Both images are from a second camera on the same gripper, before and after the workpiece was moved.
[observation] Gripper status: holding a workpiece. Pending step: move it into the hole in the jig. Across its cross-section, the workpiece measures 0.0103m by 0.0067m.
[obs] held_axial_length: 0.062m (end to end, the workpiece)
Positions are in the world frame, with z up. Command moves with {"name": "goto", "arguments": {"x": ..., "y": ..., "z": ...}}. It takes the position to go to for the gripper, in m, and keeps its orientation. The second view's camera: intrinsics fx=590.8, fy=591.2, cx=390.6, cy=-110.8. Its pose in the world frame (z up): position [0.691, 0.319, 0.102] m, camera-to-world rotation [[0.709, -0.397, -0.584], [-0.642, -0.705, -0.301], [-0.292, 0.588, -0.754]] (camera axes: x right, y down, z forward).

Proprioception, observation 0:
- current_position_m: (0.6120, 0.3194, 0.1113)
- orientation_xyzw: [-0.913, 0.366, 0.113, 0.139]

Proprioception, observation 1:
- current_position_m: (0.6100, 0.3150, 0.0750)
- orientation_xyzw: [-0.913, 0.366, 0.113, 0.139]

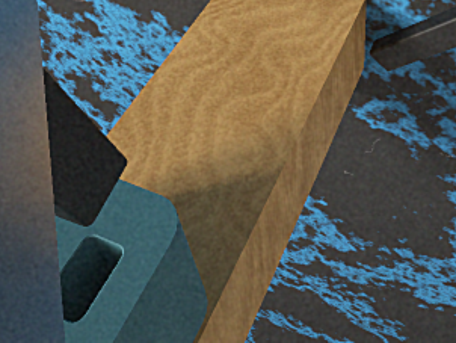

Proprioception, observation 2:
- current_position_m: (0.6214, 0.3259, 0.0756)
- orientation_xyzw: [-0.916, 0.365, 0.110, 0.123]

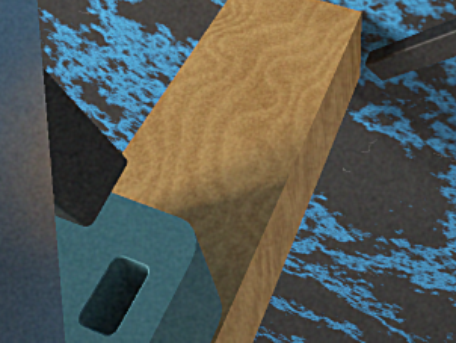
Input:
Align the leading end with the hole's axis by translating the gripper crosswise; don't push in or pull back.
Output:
{"name": "goto", "arguments": {"x": 0.6215, "y": 0.3258, "z": 0.0814}}

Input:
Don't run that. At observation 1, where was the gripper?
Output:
(0.6100, 0.3150, 0.0750)

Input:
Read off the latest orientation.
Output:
[-0.916, 0.365, 0.110, 0.123]

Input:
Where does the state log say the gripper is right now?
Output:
(0.6214, 0.3259, 0.0756)
